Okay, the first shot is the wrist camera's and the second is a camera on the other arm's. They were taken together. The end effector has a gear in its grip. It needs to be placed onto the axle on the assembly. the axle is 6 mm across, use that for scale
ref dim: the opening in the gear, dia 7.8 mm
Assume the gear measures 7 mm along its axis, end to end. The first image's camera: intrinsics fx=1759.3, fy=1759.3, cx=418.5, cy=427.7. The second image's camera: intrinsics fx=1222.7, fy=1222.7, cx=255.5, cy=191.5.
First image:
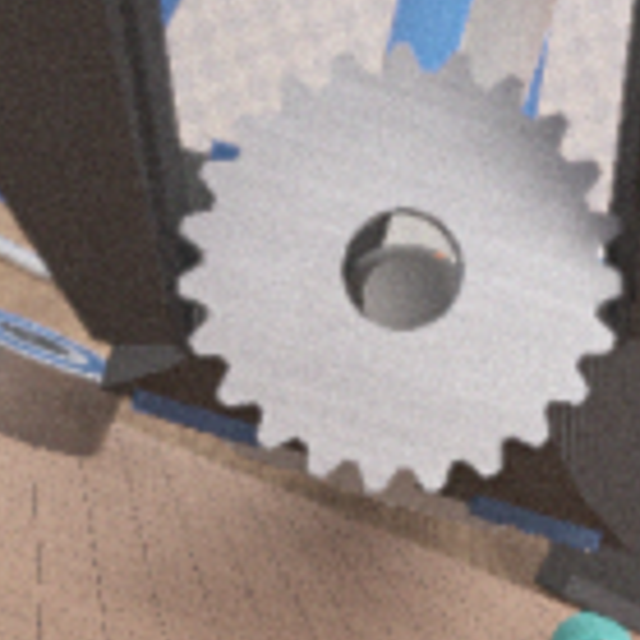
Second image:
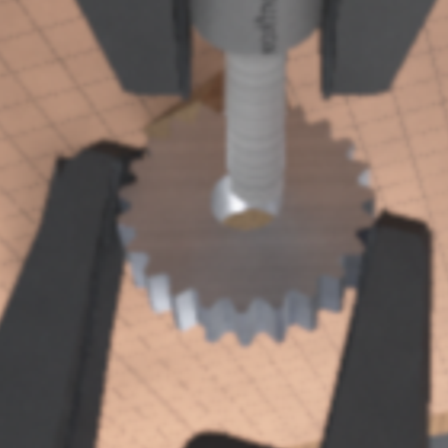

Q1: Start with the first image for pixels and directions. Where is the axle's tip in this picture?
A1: [406, 299]
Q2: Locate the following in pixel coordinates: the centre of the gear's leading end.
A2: [399, 272]
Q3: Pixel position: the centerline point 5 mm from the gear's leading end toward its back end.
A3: [401, 270]
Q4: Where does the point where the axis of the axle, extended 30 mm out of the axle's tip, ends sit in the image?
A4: [408, 266]
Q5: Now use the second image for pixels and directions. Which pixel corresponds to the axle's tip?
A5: [256, 183]
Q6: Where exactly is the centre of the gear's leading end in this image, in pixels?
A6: [246, 199]
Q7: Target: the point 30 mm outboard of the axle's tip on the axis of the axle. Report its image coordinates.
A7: [256, 325]
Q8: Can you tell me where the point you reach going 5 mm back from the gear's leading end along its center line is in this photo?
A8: [248, 225]
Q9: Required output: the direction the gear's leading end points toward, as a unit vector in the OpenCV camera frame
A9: [-0.05, -0.57, -0.82]
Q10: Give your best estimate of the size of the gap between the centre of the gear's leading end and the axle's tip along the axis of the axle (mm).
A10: 0.9 mm
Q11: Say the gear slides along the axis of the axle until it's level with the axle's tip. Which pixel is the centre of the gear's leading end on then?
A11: [246, 194]
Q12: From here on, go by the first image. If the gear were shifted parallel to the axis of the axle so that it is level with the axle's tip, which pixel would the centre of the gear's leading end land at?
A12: [399, 273]
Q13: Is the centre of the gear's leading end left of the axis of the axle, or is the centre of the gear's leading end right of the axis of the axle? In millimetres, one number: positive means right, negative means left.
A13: -0.5
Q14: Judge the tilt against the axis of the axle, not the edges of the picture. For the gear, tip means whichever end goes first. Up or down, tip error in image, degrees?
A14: Up 3°
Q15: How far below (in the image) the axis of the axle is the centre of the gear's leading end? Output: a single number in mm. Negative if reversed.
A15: -1.8
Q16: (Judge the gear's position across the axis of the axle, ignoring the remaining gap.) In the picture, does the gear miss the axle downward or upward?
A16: It misses upward in the picture.
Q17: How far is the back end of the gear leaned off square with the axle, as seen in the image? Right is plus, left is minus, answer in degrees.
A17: 2°
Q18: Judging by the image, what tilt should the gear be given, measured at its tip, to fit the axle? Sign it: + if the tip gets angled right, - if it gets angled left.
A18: 2°
